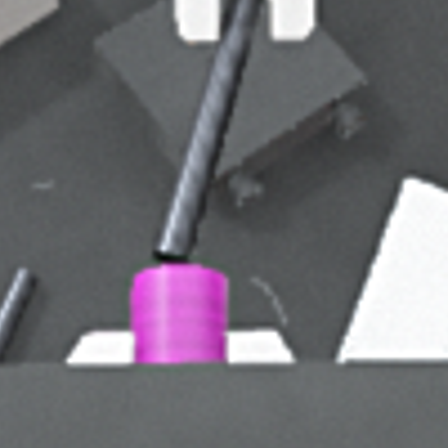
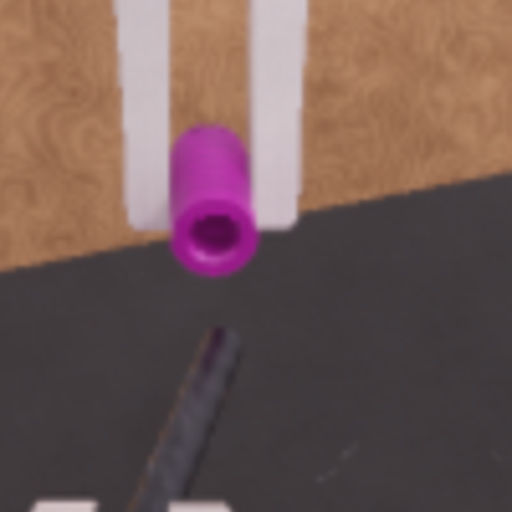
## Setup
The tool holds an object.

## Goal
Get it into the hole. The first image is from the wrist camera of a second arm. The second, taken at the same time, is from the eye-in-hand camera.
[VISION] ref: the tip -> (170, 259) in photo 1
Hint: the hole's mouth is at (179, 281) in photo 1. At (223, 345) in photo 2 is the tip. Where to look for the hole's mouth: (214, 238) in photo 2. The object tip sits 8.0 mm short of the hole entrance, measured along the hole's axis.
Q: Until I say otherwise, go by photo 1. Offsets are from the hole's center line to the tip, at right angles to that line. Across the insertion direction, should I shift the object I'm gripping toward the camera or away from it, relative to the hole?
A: I should shift it toward the camera.

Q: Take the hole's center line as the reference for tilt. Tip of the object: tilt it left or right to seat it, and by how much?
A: Right by 15.8°

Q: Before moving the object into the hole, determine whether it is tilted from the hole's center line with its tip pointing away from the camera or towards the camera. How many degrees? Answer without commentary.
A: towards, 0.5°
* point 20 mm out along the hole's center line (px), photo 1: (177, 150)
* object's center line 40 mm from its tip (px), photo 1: (233, 41)
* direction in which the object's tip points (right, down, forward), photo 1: [-0.26, 0.85, -0.46]
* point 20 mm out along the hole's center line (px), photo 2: (220, 313)
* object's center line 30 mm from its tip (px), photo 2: (169, 477)
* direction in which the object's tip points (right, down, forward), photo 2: [0.27, -0.47, 0.84]
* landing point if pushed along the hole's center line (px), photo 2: (221, 314)
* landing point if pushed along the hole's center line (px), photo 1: (171, 310)
